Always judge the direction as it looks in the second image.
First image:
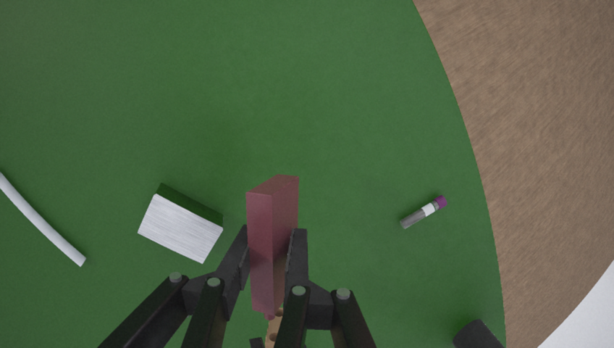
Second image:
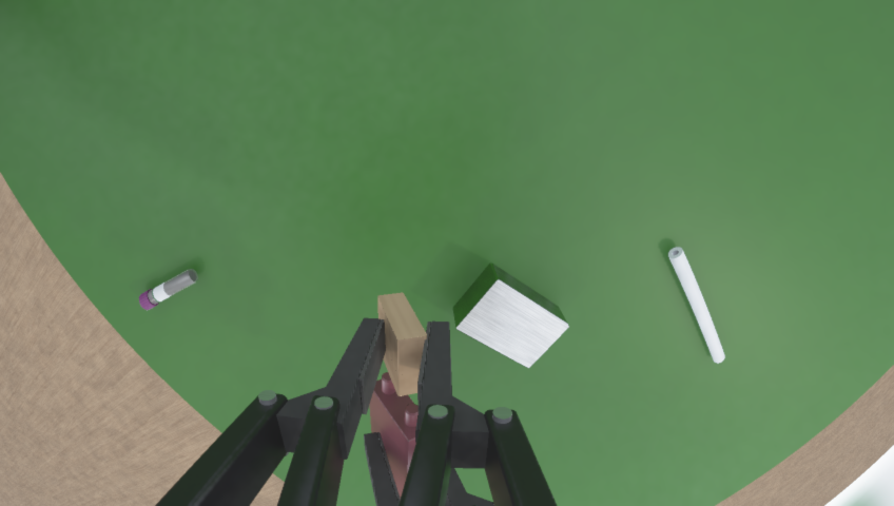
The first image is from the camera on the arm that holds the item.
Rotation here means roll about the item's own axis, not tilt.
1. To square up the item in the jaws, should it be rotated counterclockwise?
No
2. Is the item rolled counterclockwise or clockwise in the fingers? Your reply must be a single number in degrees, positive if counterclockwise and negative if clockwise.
+15
